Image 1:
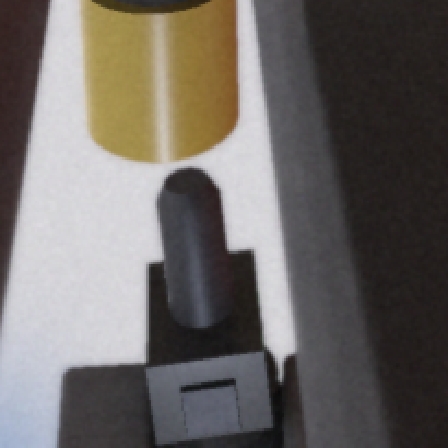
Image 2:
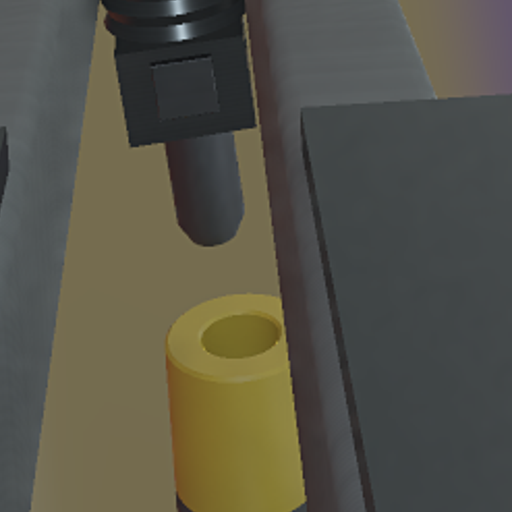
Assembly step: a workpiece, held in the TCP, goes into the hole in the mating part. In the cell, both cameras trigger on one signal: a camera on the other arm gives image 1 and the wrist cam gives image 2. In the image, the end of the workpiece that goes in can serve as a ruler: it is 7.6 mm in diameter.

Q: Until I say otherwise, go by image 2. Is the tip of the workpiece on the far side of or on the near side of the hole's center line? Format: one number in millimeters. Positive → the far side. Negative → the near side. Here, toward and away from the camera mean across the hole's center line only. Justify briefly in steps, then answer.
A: Image 2: tip at (214,233), hole at (240,333)
Image 1: tip at (186,180), hole at (163,119)
Let g be the gap along the axis, d the offset away from image 2's camera, and s the offset to the right in image 2
s ≈ -2.2 mm
In image 2 it looks 10.7 mm out along the axis: 0.84 g + 0.54 d = 10.7
In image 1 it looks 6.8 mm out along the axis: 0.83 g - 0.56 d - 0.01 s = 6.8
Solving: g = 10.5 mm, d = 3.5 mm
Final answer: 3.5
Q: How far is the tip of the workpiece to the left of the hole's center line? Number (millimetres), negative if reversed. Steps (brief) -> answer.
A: Tip at (214,233), hole at (240,333)
Gap along the axis ≈ 10.5 mm
Pushed straight in, it lands at (219,317)
Its miss has a component of 19.6 px left
Scale that way ≈ 9.02 px/mm
Offset = 19.6 / 9.02 = 2.2 mm
Final answer: 2.2
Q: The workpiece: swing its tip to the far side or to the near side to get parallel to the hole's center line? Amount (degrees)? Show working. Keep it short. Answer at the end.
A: Tip at (214,233)
20 mm back along its center line: (188,70)
If it were straight, that would be at (203,65)
The difference has a component of 2.4 px to the near side
At about 3.74 px/mm, that's 2.4 / 3.74 = 0.6 mm
Its rear end leans asin(0.6 / 20) = 2° that way, so its tip points to the far side
Final answer: Near side, 2°
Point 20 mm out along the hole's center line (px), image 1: (169,272)
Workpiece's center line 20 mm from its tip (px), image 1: (205,328)
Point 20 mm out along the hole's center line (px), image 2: (229,168)
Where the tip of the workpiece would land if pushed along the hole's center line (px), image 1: (183,99)
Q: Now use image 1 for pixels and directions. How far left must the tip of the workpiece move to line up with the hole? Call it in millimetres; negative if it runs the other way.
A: 2.2
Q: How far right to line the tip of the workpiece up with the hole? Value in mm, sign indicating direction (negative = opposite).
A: -2.2
